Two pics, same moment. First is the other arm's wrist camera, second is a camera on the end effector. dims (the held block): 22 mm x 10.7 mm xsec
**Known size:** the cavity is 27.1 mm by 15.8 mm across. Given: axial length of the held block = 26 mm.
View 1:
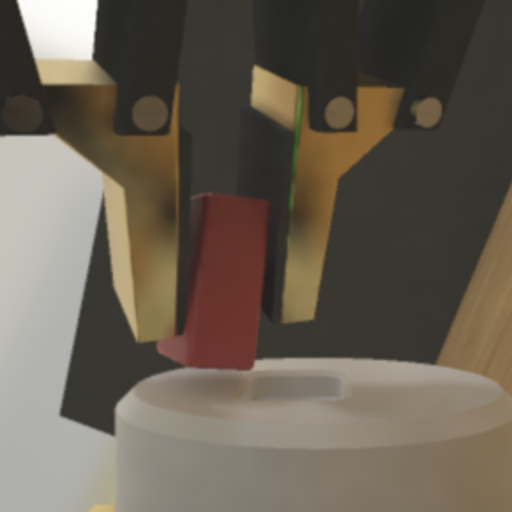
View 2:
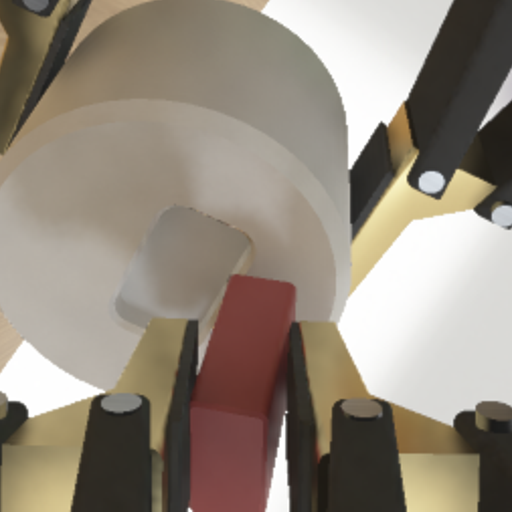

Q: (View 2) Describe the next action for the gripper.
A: Swing the held block's back end 6° to the right, pivoting on its leading end. Turn it 24° clockwise, as seen from its back end. Move the held block 14.6 mm to the left and 3.3 mm toward the viewer. Then push it straight in.
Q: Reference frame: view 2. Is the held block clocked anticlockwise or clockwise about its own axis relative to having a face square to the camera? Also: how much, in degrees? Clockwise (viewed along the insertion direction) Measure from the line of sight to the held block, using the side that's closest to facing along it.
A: Anticlockwise, 9°
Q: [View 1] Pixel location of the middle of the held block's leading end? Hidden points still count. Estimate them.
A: [202, 360]
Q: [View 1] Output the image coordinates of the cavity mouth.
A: [294, 383]
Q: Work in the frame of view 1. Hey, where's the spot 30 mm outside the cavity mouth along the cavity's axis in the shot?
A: [295, 199]
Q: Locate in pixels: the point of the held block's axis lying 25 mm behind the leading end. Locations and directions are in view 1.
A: [218, 207]
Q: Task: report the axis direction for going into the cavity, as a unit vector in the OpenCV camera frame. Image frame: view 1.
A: [0.00, 1.00, -0.04]
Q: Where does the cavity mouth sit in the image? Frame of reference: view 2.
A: [179, 281]
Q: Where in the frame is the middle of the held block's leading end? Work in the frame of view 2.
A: [261, 329]
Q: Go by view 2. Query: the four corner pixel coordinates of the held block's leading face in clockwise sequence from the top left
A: [233, 273], [293, 283], [288, 382], [231, 372]
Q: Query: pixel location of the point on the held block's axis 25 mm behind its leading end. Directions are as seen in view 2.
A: [227, 462]
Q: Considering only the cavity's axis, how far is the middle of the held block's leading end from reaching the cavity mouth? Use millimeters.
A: 3.8 mm
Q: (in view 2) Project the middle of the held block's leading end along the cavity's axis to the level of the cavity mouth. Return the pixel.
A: [263, 312]
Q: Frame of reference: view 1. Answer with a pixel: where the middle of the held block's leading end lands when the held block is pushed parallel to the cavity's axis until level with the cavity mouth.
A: [202, 384]
